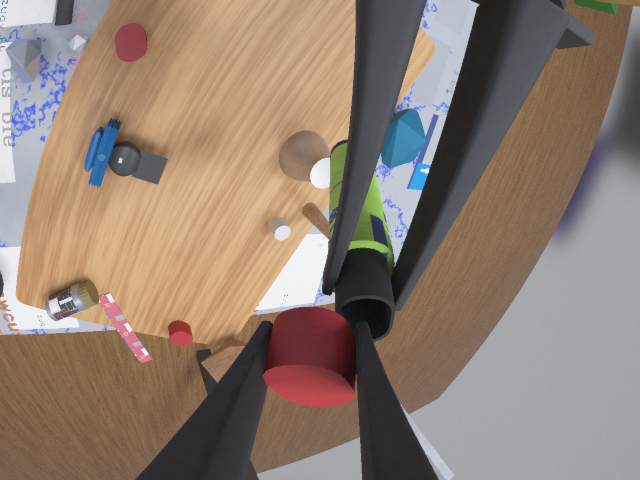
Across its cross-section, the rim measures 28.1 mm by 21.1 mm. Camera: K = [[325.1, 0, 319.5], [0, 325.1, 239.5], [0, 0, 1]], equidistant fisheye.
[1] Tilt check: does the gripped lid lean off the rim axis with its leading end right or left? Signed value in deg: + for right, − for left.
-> 3

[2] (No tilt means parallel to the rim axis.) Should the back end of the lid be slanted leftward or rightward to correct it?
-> It should be slanted rightward.

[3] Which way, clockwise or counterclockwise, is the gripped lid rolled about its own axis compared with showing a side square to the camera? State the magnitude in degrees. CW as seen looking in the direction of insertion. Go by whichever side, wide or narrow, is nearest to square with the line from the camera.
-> counterclockwise, 24°

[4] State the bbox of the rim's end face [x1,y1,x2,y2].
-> [335, 295, 395, 343]

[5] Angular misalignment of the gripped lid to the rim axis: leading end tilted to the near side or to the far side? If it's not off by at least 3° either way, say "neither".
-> neither

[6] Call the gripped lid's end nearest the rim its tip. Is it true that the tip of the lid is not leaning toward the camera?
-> No

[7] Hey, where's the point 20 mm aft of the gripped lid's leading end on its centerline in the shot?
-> [310, 384]

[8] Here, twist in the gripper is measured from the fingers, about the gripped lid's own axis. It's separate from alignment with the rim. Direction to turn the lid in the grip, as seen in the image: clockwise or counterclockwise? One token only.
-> clockwise

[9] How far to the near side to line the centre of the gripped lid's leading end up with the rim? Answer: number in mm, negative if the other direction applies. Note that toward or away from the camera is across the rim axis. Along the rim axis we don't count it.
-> 3.7

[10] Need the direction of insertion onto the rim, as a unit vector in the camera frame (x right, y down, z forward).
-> [0.04, -0.62, 0.79]

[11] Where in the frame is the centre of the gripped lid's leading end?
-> [316, 334]

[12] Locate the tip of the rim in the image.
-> [364, 321]

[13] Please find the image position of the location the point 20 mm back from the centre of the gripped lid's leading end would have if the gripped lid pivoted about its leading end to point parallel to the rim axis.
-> [313, 383]

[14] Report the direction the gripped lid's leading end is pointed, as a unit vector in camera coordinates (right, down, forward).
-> [0.08, -0.65, 0.76]

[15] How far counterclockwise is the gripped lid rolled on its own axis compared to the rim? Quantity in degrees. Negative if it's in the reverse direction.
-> 18

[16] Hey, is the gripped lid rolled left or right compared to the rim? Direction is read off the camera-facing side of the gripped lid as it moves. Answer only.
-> left

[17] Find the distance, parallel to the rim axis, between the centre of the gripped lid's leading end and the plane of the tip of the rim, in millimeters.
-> 2.9 mm

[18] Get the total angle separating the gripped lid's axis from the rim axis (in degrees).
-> 3°

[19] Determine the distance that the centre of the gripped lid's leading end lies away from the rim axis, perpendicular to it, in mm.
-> 17.8 mm
